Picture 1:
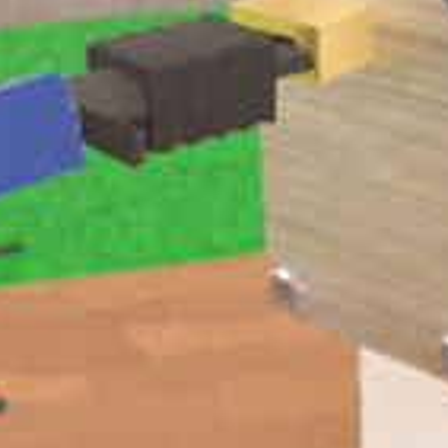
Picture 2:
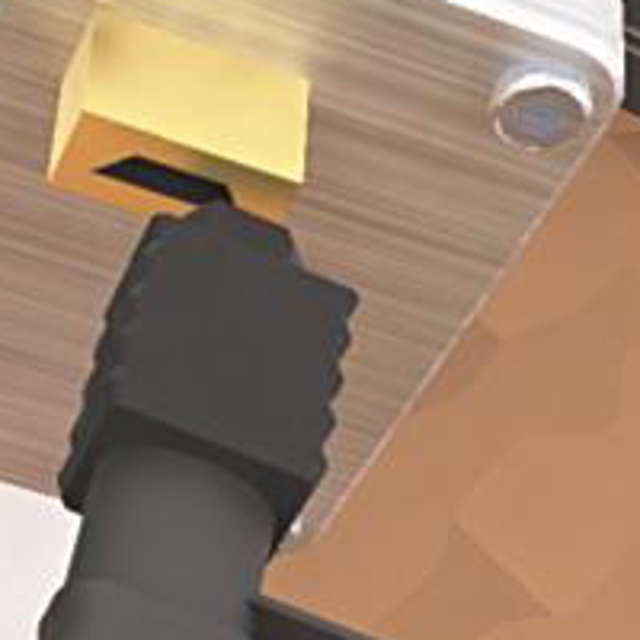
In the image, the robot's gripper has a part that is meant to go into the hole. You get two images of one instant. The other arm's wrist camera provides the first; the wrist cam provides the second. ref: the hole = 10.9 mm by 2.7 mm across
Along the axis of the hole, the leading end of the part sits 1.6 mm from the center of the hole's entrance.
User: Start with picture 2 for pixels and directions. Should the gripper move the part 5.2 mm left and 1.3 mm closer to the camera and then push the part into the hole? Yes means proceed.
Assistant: No. Swing the part's back end 6° right and 5° farther from the camera, pivoting on its tip. Then make that move, and guide it straight in.
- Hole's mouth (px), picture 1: (274, 43)
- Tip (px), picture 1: (297, 52)
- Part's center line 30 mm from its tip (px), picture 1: (89, 106)
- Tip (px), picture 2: (250, 221)
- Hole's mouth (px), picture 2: (174, 183)
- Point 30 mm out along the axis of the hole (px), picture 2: (136, 539)
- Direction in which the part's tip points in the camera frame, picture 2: [0.18, -0.74, 0.65]
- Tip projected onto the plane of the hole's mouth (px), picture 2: (252, 204)
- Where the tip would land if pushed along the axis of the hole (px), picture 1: (305, 49)
